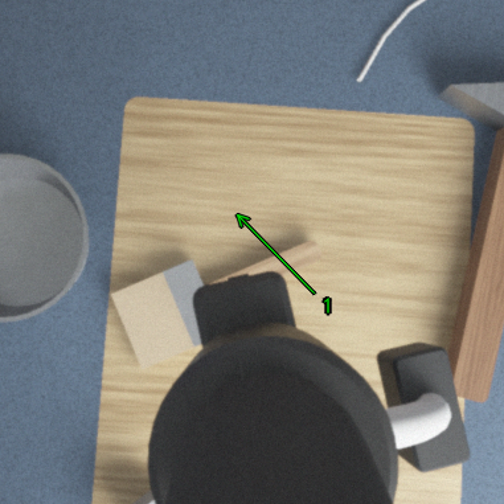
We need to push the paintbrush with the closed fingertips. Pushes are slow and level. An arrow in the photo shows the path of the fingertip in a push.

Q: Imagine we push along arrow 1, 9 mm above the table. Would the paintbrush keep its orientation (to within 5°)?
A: No
